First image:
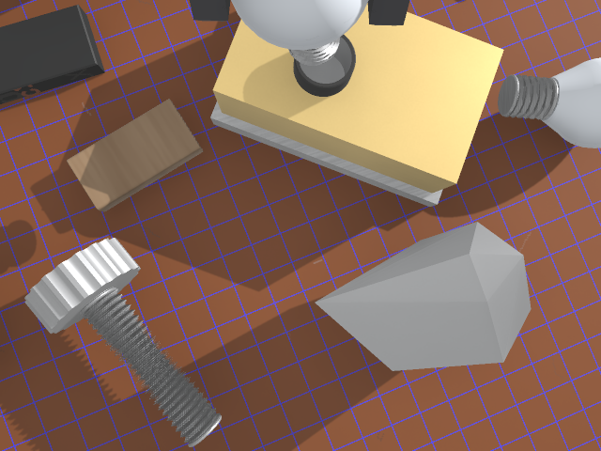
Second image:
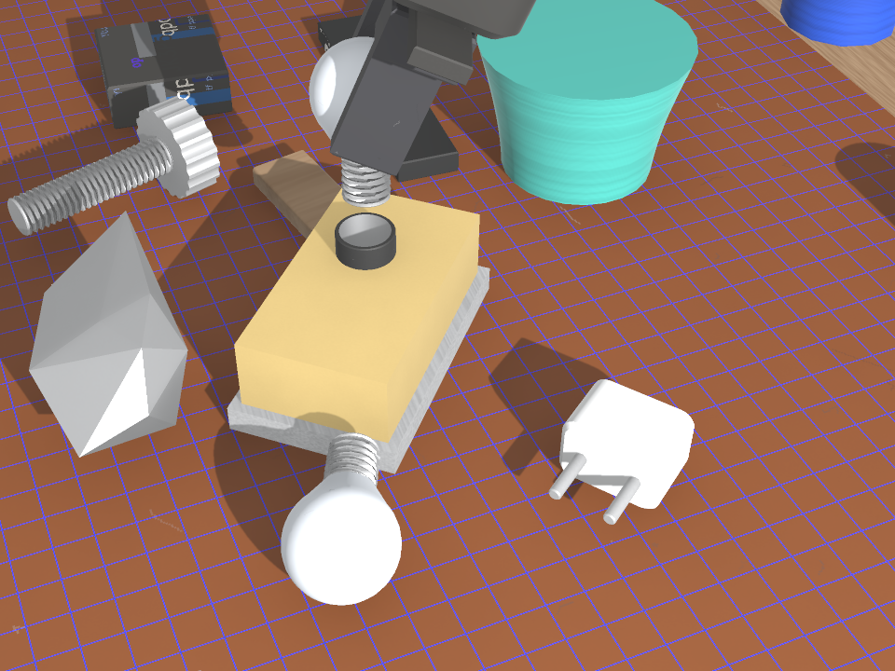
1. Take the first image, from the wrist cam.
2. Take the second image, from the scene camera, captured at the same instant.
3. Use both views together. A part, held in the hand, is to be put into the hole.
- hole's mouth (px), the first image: (325, 57)
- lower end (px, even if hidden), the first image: (313, 41)
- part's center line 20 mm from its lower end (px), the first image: (307, 8)
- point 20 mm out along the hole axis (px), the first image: (331, 29)
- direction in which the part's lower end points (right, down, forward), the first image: [0.11, 0.06, 0.99]
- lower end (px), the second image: (366, 196)
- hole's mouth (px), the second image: (365, 230)
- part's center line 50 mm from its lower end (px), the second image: (363, 58)
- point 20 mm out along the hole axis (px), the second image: (363, 183)
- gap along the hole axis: 10.8 mm
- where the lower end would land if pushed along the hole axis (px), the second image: (367, 221)
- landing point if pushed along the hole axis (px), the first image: (311, 55)
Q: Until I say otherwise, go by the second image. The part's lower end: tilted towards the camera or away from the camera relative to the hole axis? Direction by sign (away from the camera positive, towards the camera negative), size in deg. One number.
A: -9
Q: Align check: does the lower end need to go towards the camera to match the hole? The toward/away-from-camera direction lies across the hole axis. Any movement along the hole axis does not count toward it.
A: yes
